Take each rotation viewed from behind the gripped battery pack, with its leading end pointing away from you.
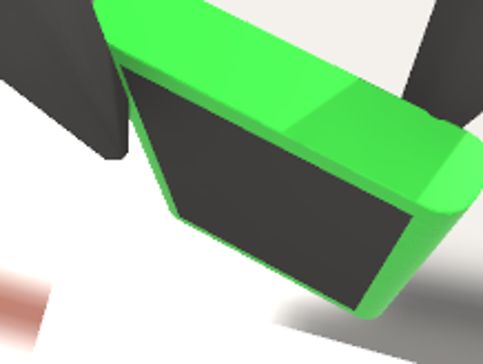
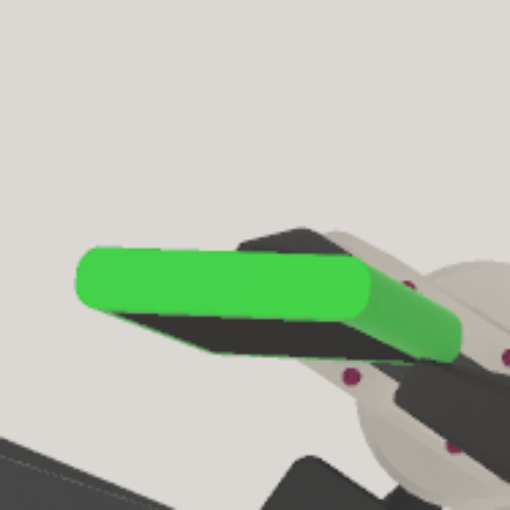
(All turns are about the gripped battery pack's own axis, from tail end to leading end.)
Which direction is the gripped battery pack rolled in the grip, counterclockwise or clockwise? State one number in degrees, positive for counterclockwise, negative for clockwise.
-29
